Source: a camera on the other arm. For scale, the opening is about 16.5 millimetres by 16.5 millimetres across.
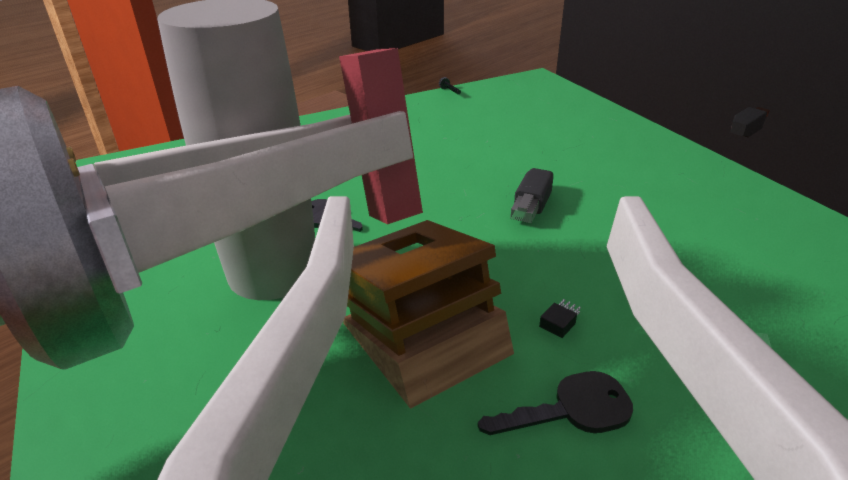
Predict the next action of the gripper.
Shift the held square peg 2.9 mm to the right and 1.8 mm away from the viewer. Then slide it straight in.

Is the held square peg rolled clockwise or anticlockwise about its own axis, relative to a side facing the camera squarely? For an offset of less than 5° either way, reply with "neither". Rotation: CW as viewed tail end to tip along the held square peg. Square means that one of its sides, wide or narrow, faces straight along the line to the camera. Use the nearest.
Anticlockwise
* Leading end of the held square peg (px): x=395, y=214
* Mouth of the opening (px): x=408, y=242
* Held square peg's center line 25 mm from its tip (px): x=385, y=153
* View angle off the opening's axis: 69°
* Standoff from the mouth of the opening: 13.5 mm
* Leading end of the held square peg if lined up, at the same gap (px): x=402, y=211
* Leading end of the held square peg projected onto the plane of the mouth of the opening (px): x=401, y=245
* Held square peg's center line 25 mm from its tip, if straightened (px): x=383, y=153
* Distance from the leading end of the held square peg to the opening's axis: 3.4 mm
